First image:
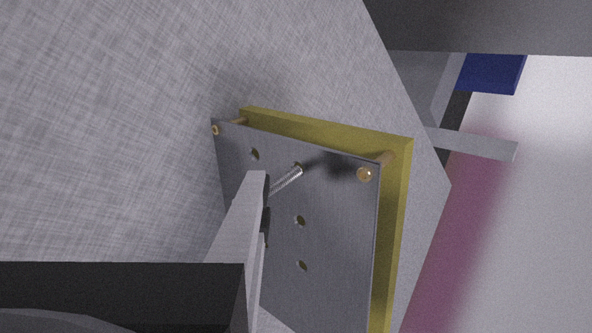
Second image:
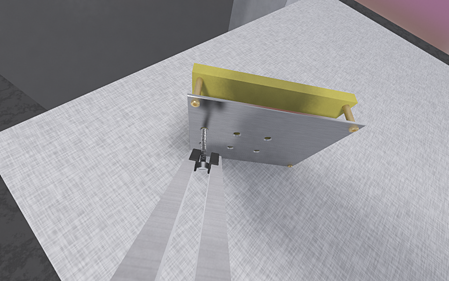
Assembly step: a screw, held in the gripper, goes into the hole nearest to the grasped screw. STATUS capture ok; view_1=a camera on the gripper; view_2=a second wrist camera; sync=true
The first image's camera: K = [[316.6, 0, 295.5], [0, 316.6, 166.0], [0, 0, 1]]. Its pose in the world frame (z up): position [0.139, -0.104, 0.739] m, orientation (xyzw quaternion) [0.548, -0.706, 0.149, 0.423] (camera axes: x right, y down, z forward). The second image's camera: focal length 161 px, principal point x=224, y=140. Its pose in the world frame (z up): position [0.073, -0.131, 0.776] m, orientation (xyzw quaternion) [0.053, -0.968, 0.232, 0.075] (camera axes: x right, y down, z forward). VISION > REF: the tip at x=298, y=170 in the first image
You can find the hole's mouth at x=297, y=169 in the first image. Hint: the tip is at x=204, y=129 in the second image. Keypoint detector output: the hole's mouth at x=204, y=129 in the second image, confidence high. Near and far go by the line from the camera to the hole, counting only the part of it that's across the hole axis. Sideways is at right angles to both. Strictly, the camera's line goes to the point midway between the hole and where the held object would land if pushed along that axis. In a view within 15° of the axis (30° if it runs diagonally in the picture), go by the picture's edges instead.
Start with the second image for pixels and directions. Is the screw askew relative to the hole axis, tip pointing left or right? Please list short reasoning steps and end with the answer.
Tip at x=204, y=129
30 mm back along its center line: x=202, y=162
If it were straight, that would be at x=199, y=162
The difference has a component of 3.4 px right
At about 1.28 px/mm, that's 3.4 / 1.28 = 2.7 mm
Its tail end leans asin(2.7 / 30) = 5° that way, so its tip points left
Answer: Left
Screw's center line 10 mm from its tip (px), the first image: x=283, y=180
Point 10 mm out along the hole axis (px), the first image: x=282, y=177
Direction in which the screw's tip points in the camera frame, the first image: [0.66, -0.43, 0.62]
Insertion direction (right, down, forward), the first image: [0.65, -0.35, 0.67]
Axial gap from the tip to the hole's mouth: 0.4 mm
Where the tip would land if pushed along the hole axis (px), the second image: x=204, y=129
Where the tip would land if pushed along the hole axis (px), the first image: x=299, y=169
